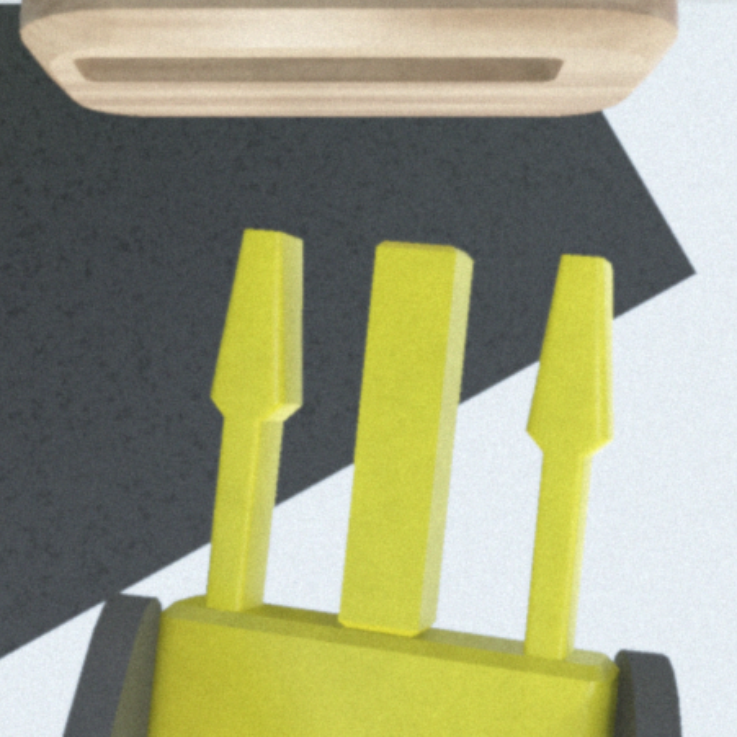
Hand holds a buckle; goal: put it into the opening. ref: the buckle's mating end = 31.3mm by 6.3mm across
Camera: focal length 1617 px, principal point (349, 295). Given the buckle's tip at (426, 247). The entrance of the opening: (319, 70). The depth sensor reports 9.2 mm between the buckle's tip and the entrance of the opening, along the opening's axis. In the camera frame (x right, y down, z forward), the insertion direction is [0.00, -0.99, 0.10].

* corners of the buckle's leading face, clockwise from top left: (242, 229), (602, 257), (612, 266), (267, 238)
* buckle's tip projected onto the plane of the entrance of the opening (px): (425, 131)
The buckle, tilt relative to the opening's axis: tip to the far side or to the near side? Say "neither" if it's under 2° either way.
near side
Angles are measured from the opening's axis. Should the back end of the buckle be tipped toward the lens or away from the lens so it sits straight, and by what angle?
Toward the lens, 3°
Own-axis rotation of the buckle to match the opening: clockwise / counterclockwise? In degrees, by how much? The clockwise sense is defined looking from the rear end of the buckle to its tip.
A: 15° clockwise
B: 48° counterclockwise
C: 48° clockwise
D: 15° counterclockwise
A
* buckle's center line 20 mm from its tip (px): (399, 504)
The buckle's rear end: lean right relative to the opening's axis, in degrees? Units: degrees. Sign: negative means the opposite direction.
-6
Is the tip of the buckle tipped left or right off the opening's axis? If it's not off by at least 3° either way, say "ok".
right
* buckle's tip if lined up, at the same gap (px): (318, 207)
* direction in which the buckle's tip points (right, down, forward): [0.10, -0.99, 0.05]
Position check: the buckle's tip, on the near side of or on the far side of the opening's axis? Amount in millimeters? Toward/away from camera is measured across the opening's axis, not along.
19.9 mm to the far side
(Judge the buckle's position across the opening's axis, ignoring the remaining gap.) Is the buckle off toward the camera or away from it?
away
